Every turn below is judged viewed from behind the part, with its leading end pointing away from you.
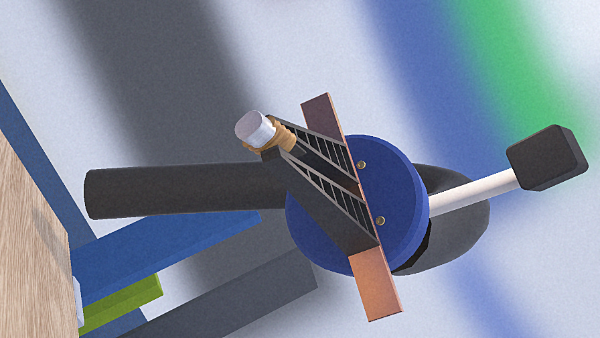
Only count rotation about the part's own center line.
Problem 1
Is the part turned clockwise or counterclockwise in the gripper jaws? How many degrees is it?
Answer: clockwise, 21.3°
